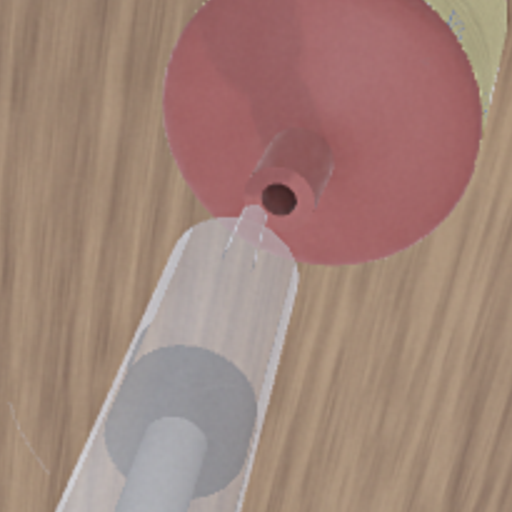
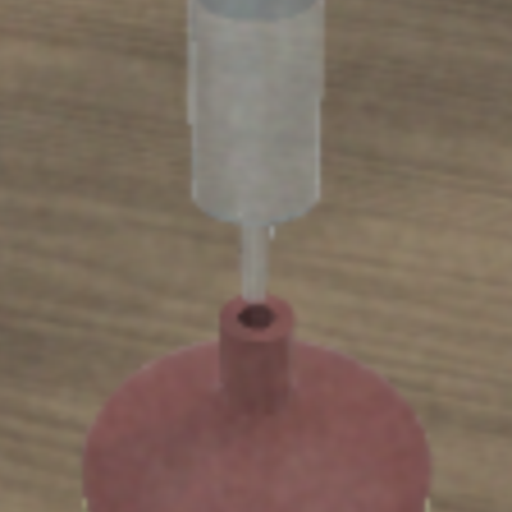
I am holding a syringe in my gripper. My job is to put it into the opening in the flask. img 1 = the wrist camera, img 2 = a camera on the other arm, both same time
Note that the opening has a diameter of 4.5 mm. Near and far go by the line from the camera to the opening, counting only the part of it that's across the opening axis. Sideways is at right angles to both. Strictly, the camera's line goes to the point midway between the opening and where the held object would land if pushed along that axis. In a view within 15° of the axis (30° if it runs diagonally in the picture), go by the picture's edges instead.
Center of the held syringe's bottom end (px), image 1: x=254, y=215
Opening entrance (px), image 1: x=279, y=199
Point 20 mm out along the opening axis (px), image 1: x=236, y=281
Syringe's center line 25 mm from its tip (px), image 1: x=215, y=327
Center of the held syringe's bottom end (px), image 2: x=255, y=295
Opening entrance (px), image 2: x=257, y=316
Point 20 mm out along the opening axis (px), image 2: x=257, y=181
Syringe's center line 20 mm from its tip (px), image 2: x=255, y=145
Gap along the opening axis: 5 mm
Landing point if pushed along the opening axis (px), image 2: x=254, y=327
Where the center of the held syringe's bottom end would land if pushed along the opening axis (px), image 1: x=264, y=197

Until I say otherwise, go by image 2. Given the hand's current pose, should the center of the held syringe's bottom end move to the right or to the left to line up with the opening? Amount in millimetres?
0 mm

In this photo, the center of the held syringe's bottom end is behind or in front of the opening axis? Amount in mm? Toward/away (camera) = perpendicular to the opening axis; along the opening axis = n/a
2 mm in front

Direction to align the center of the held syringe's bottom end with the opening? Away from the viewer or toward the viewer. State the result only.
Away

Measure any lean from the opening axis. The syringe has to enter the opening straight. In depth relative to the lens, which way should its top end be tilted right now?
Toward the lens

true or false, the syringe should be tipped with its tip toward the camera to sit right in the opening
false
